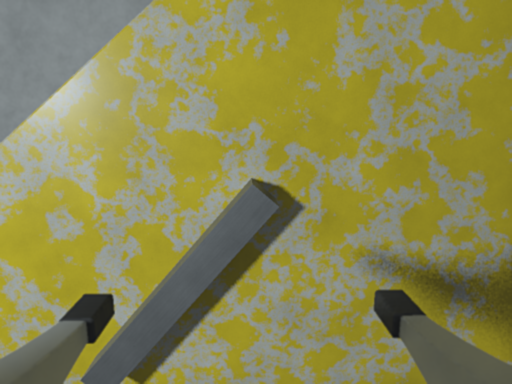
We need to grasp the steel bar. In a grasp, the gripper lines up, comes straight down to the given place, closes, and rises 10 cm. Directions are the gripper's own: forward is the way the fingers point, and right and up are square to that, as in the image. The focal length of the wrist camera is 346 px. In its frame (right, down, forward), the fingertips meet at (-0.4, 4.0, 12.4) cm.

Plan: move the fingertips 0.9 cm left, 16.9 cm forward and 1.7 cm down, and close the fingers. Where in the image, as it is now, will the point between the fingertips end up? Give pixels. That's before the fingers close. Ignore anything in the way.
(234, 219)

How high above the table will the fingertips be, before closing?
1.0 cm

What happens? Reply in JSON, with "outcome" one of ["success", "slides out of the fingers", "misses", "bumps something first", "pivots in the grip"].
{"outcome": "pivots in the grip"}

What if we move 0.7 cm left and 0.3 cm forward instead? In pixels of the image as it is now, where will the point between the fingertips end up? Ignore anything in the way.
(227, 299)

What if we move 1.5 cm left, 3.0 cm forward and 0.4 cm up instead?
(210, 259)

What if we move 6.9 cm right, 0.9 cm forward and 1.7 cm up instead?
(425, 248)

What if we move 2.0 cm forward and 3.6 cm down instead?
(245, 354)
